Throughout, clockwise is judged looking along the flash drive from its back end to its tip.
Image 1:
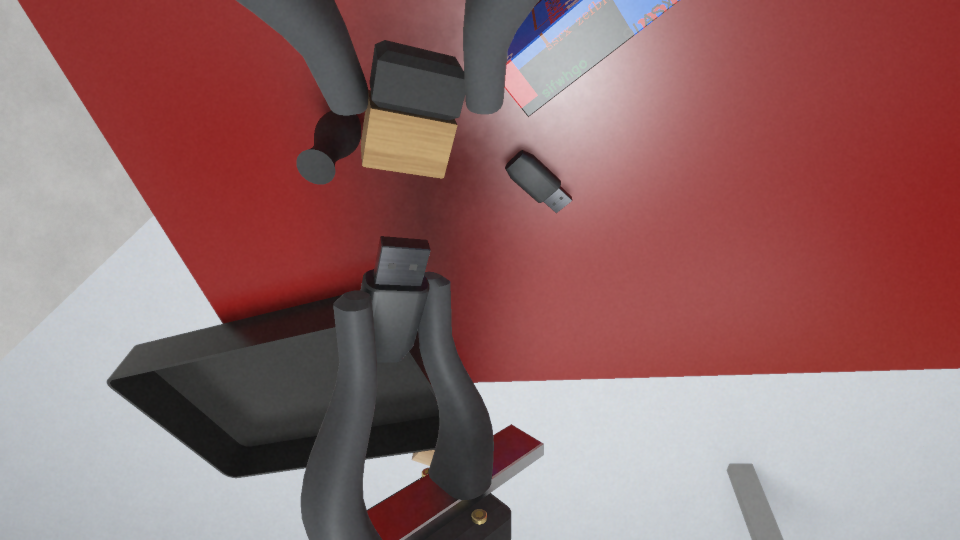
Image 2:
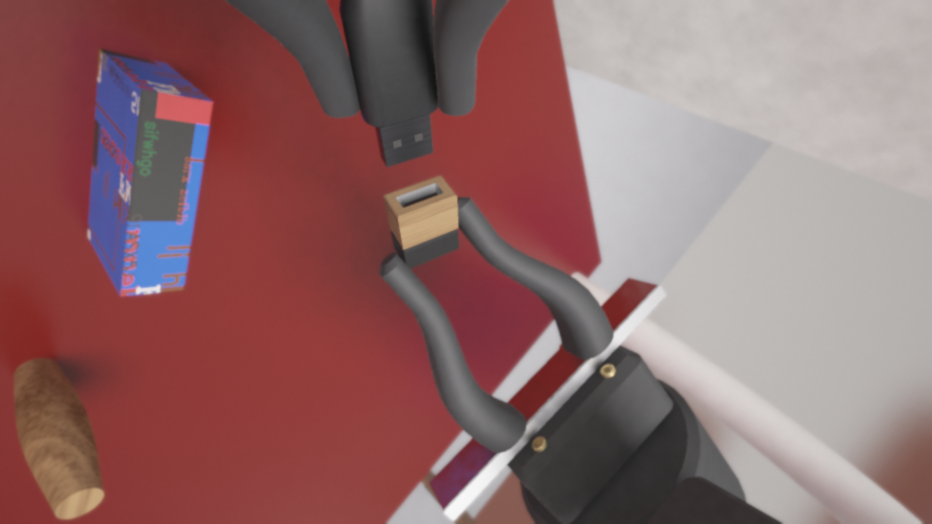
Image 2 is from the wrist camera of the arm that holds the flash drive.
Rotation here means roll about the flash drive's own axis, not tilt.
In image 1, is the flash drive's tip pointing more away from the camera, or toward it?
toward
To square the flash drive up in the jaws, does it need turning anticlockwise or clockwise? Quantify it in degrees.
25 degrees clockwise
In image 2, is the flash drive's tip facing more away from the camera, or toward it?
away
